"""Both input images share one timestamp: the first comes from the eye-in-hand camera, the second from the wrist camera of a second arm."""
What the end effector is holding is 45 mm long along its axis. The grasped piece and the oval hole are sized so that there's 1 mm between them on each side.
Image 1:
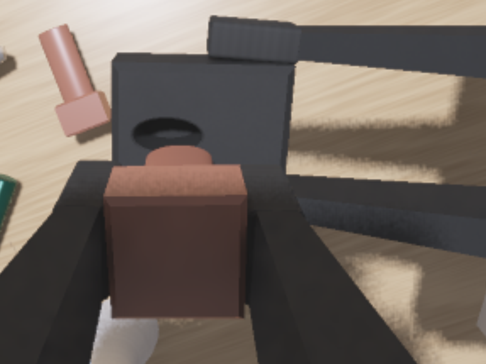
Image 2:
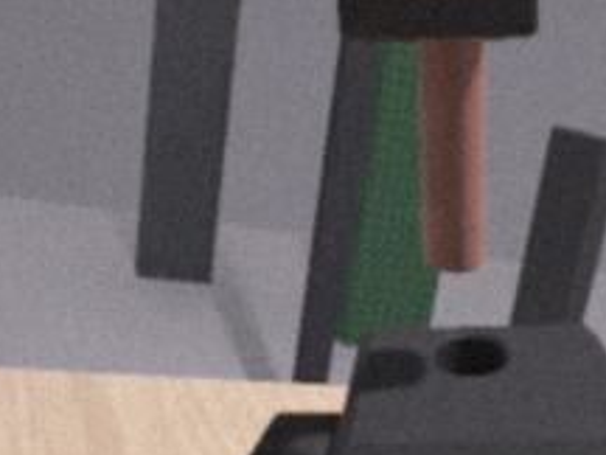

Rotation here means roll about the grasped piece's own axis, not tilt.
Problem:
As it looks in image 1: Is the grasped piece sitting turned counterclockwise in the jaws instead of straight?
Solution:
Yes
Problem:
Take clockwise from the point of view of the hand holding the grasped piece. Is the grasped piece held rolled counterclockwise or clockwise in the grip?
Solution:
Counterclockwise
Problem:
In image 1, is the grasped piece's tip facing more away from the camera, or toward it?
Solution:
Away
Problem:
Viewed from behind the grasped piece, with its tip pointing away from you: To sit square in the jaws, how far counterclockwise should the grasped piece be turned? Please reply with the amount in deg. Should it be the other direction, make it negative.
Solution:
-2
